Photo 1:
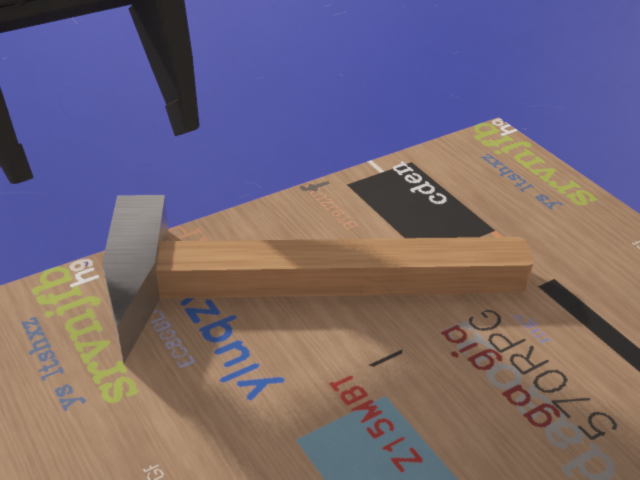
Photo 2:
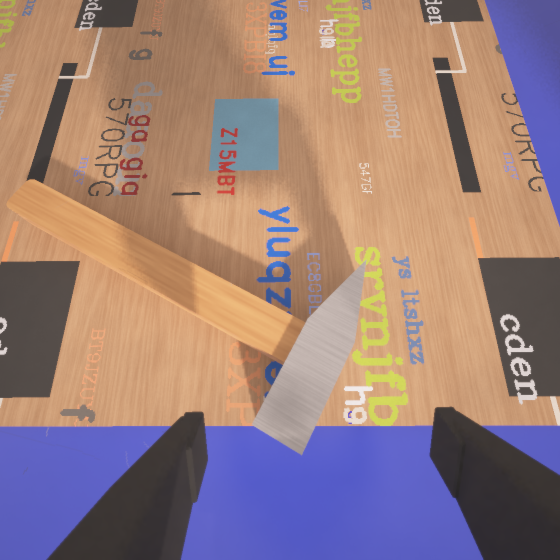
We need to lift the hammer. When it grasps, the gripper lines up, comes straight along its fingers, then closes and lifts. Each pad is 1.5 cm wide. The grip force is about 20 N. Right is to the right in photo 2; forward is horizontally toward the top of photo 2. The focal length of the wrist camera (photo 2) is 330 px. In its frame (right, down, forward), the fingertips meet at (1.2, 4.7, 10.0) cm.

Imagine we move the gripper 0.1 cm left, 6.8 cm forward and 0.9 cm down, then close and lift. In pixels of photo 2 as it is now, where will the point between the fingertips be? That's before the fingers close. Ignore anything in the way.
(308, 244)

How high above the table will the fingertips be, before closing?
4.2 cm

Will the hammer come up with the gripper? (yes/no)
no
